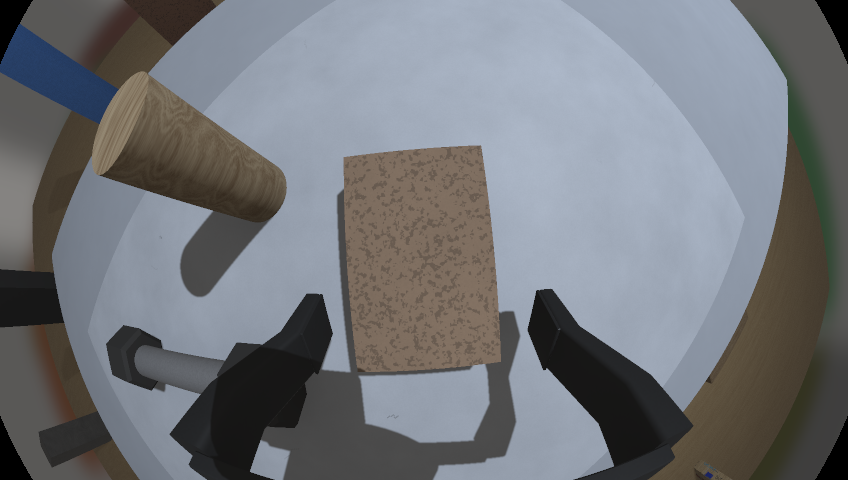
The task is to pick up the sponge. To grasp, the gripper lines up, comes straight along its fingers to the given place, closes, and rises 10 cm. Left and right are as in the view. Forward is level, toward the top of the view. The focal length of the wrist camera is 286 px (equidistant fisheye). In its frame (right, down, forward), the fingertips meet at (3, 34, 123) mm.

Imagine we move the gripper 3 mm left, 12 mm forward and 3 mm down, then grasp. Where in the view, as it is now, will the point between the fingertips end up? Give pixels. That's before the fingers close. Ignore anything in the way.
(422, 289)

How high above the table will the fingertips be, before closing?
20 mm

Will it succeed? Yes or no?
Yes
